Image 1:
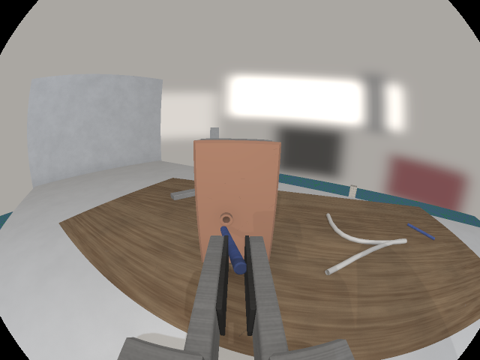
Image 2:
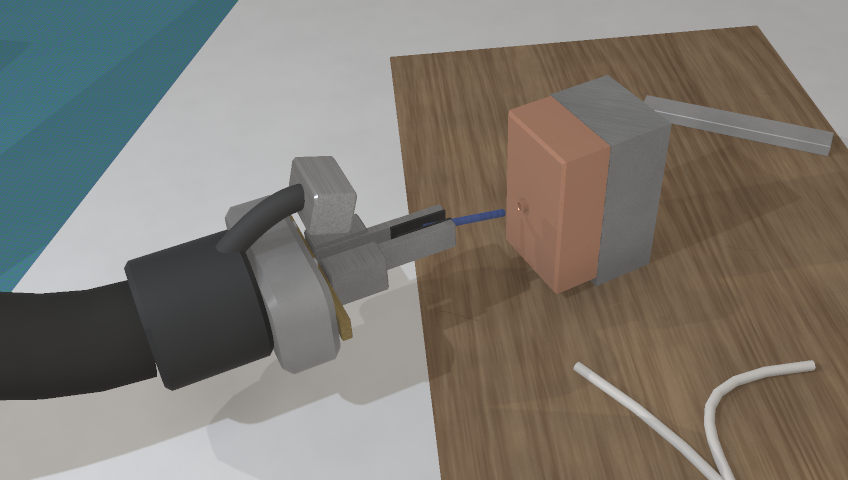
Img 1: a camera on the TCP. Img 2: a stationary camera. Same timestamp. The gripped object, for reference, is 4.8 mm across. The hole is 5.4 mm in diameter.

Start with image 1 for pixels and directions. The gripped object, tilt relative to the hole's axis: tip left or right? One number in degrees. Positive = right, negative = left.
-6

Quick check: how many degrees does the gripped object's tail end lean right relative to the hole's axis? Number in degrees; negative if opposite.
6

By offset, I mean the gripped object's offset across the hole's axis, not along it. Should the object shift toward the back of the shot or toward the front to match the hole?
Toward the front

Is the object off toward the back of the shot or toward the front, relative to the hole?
Toward the back

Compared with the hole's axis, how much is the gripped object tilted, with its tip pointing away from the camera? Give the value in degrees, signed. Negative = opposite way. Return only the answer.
18

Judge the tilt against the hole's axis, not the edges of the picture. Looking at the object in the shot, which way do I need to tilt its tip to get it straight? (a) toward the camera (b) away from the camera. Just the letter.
a
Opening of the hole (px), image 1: (226, 220)
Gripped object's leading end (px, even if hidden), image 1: (223, 229)
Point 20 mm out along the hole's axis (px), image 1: (225, 234)
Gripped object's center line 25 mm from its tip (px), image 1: (228, 239)
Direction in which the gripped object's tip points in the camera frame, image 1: [-0.20, 0.03, 0.98]
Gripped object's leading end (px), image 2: (503, 212)
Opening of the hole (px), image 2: (519, 206)
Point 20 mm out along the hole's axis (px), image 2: (491, 217)
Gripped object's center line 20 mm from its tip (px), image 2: (479, 217)
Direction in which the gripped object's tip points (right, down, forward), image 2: [0.79, -0.16, 0.59]
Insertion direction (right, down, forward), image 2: [0.88, -0.34, 0.32]
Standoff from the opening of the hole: 0.0104 m
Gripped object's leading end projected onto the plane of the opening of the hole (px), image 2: (518, 207)
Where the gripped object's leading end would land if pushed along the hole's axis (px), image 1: (224, 222)
